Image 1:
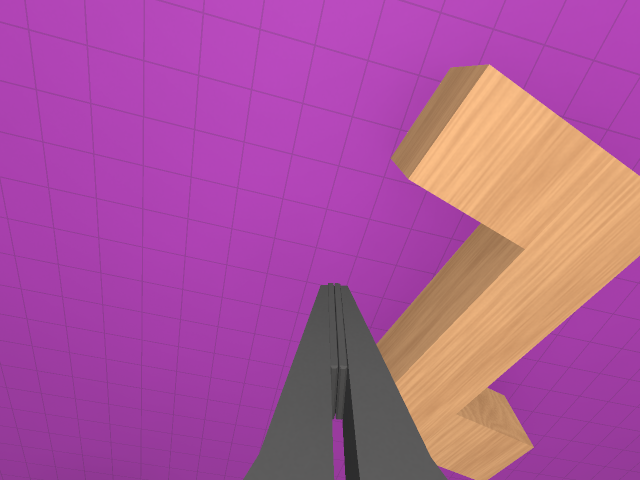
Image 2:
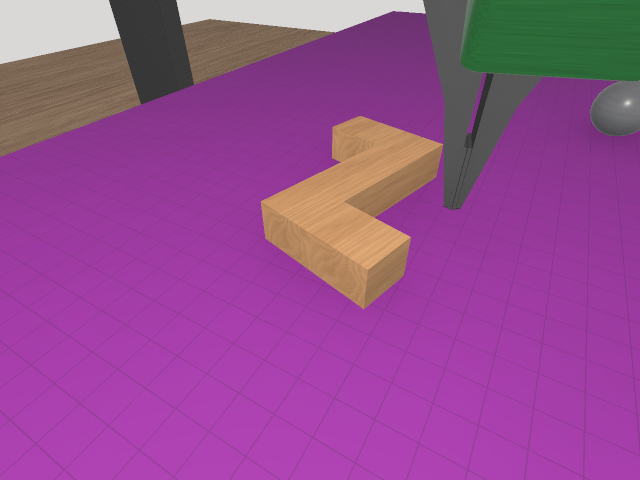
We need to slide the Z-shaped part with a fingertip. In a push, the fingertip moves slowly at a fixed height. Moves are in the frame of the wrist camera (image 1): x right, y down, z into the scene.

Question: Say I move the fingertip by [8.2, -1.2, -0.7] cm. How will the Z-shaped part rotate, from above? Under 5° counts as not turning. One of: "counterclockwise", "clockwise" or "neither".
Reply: clockwise

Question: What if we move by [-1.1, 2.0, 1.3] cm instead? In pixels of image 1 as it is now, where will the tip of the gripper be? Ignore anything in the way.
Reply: [298, 354]
